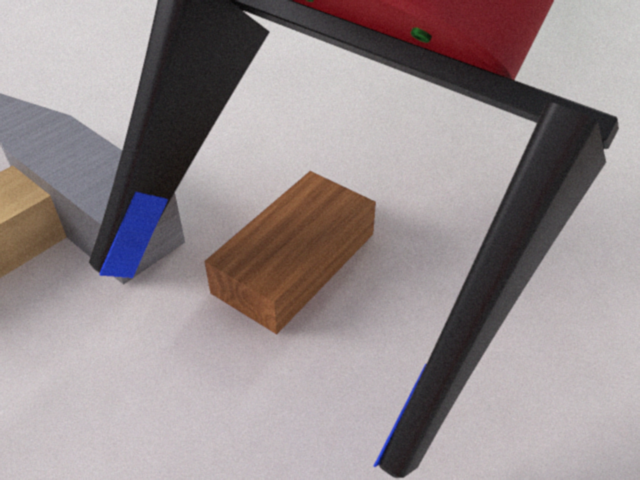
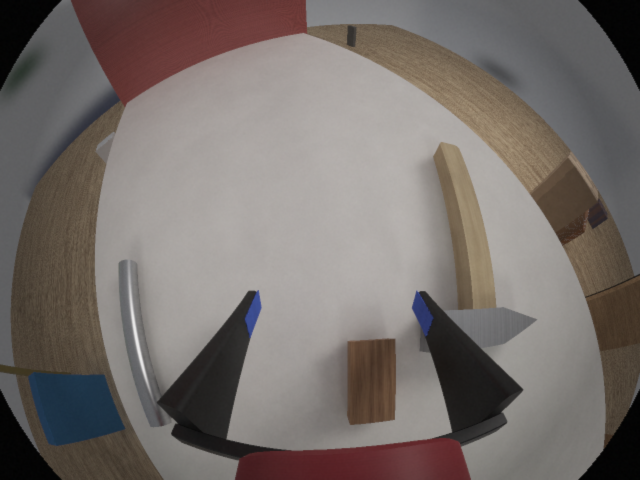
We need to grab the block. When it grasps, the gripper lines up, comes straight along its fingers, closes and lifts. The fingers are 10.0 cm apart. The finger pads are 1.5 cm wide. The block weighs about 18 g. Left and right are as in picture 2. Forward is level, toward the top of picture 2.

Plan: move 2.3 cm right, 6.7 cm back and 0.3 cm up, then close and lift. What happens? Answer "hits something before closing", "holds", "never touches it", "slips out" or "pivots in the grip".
never touches it

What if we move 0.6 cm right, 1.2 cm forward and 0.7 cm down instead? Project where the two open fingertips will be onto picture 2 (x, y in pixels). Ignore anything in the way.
(273, 283) and (416, 283)

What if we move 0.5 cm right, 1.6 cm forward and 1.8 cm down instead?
(274, 281) and (408, 281)
